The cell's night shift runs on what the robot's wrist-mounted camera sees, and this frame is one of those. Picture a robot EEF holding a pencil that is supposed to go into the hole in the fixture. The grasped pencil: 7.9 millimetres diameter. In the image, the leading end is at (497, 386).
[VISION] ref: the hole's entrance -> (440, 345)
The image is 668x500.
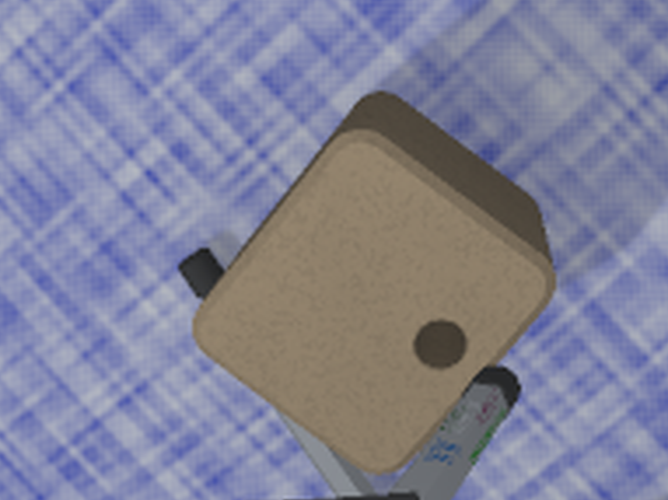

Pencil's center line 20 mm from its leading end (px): (467, 430)
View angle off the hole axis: 19°
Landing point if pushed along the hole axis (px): (496, 359)

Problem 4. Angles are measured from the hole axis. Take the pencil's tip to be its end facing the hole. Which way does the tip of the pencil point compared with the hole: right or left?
Right

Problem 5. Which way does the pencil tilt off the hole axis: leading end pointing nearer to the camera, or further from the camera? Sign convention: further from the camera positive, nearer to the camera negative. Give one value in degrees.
1

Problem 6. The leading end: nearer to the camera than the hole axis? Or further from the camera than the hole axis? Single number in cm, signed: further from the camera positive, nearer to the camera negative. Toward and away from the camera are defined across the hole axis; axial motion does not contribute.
0.27

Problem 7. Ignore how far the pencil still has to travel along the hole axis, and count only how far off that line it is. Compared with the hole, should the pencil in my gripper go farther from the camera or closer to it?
It should go closer to the camera.
